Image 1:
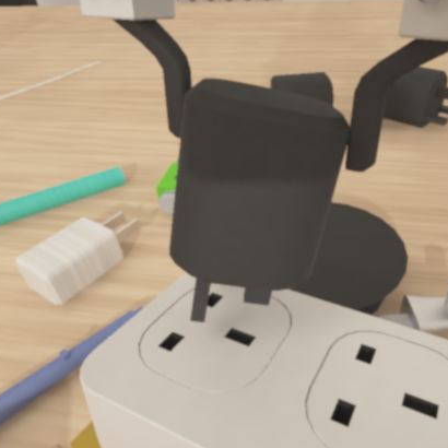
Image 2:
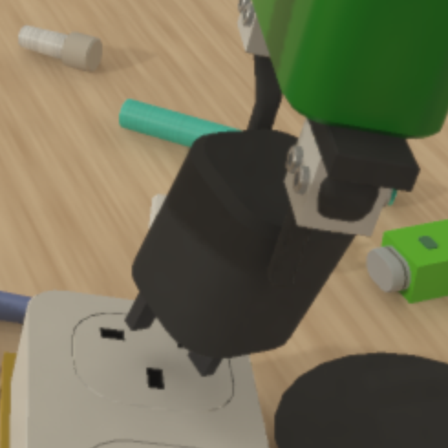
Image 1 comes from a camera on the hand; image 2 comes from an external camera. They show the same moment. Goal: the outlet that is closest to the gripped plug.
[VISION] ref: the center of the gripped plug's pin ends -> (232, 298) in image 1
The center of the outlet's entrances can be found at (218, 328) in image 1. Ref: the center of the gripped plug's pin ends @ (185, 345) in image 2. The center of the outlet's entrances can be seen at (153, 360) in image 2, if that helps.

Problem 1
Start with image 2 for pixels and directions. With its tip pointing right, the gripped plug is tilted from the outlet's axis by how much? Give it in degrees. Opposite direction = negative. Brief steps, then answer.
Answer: Tip at (185, 345)
50 mm back along its center line: (262, 211)
If it were straight, that would be at (233, 191)
The difference has a component of 33.2 px right
At about 4.02 px/mm, that's 33.2 / 4.02 = 8.3 mm
Its rear end leans asin(8.3 / 50) = 10° that way, so its tip points left
Answer: -10

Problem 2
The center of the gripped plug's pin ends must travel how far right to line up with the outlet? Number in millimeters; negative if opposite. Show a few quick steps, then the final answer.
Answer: Tip at (185, 345), outlet at (153, 360)
Gap along the axis ≈ 7.0 mm
Pushed straight in, it lands at (179, 365)
Its miss has a component of 26.5 px right
Scale that way ≈ 3.64 px/mm
Offset = 26.5 / 3.64 = 7.3 mm
Answer: -7.3

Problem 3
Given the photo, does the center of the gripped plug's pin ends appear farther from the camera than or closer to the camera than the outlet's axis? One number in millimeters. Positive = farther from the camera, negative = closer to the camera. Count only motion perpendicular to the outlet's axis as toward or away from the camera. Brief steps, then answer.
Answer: Image 2: tip at (185, 345), outlet at (153, 360)
Image 1: tip at (232, 298), outlet at (218, 328)
Let g be the gap along the axis, d the offset away from image 2's camera, and s the offset to the right in image 2
s ≈ 7.3 mm
In image 2 it looks 6.4 mm out along the axis: 0.79 g + 0.61 d - 0.01 s = 6.4
In image 1 it looks 4.6 mm across the axis (right is positive): -0.65 d + 0.76 s = 4.6
Solving: g = 7.1 mm, d = 1.5 mm
Answer: +1.5

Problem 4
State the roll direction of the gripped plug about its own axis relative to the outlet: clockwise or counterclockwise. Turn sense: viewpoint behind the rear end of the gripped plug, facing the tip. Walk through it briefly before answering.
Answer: Across its tip, its midline runs from (164, 315) to (207, 377)
Matched to the outlet, that would run from (183, 316) to (188, 376)
So it's rolled about 29° counterclockwise
Answer: Counterclockwise

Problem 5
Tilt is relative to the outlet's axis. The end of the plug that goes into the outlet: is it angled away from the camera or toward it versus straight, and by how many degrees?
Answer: Away from the camera, 4°

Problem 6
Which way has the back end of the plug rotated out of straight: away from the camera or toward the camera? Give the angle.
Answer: Toward the camera, 4°

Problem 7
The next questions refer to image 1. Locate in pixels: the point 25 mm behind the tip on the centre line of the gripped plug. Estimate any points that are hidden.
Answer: (245, 226)

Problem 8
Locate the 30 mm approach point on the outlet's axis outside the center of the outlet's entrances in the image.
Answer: (215, 245)

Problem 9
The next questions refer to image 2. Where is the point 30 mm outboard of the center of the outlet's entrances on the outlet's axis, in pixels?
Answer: (178, 273)

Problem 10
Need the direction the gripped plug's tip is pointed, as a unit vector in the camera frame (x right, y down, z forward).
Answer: [-0.37, 0.70, 0.61]

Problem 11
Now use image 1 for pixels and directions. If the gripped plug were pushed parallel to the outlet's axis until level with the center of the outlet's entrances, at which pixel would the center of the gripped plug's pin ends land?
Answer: (232, 315)

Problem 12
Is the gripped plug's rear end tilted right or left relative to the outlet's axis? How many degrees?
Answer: 10° right

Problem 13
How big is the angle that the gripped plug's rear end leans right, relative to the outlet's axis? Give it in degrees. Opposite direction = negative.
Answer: +10
